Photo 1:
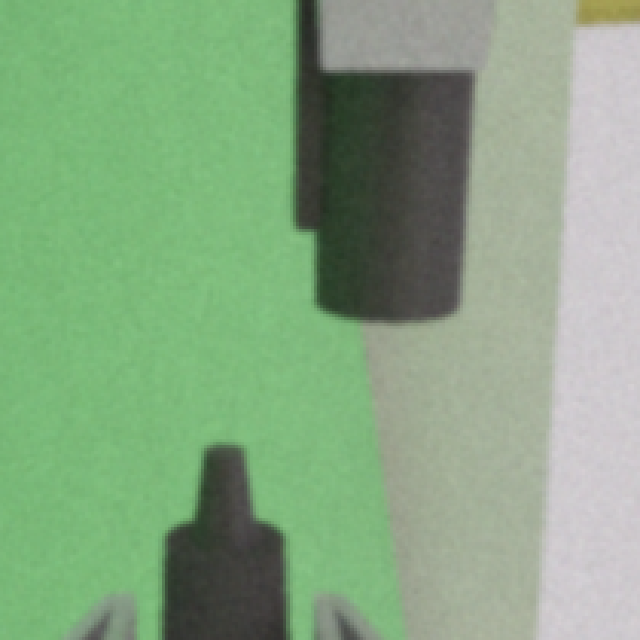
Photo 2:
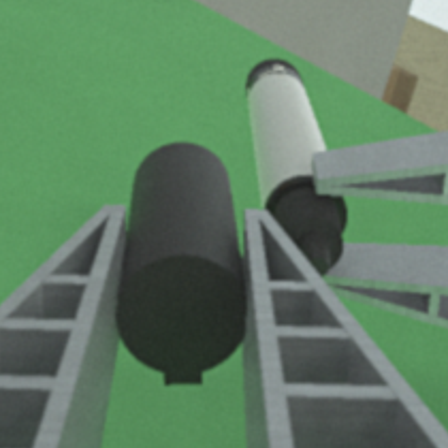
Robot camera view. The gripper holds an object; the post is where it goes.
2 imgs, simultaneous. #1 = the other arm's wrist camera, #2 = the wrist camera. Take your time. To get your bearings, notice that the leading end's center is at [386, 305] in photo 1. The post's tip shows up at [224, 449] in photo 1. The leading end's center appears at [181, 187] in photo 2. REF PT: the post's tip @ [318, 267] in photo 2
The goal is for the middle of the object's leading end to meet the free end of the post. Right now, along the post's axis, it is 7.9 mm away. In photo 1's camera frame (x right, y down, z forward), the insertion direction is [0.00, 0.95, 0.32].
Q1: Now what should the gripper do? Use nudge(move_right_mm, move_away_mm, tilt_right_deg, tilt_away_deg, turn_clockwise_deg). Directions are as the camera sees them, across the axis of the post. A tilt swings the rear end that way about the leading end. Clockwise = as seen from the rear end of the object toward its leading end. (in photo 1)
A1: nudge(-15.4, -24.7, 0, 2, 0)
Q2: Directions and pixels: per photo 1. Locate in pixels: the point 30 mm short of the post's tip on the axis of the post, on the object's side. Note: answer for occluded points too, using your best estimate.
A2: [222, 99]
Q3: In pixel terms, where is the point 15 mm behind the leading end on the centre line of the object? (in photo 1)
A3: [393, 159]
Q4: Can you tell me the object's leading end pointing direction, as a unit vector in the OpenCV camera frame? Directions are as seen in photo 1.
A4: [0.00, 0.93, 0.36]
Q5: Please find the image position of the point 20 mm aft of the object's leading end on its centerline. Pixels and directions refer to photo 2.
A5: [182, 241]
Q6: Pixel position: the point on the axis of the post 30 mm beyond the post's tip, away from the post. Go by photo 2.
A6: [342, 364]
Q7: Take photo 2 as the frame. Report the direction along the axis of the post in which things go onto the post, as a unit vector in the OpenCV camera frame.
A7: [0.00, -0.26, 0.97]
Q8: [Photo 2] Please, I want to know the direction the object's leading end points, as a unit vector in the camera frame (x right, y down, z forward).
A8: [-0.04, -0.26, 0.97]
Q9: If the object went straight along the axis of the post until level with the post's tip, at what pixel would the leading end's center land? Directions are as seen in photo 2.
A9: [183, 170]
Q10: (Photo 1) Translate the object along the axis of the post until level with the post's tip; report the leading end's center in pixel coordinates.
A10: [384, 378]
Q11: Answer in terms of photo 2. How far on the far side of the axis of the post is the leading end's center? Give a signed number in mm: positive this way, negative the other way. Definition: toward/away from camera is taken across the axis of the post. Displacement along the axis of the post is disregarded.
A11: -20.0
